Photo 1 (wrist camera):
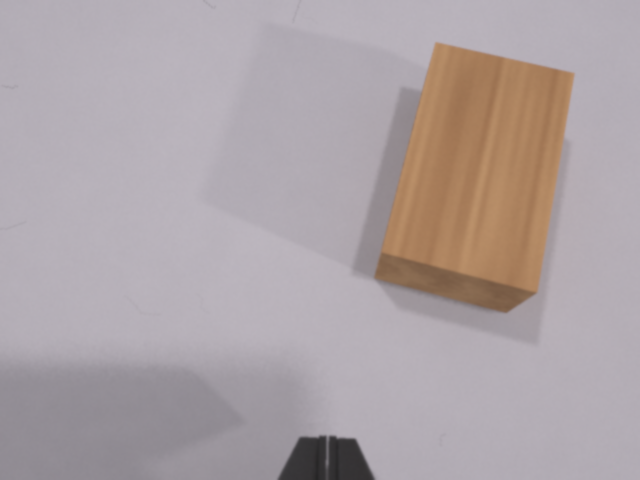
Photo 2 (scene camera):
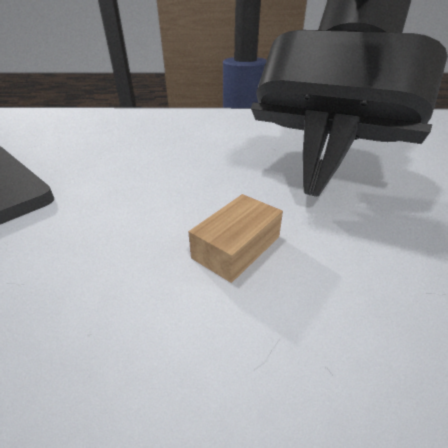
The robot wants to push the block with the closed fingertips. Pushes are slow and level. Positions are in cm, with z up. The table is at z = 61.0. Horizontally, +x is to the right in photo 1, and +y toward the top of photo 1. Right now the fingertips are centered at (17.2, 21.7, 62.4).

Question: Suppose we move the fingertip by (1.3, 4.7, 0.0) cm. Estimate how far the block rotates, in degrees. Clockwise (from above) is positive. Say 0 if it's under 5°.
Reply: 14
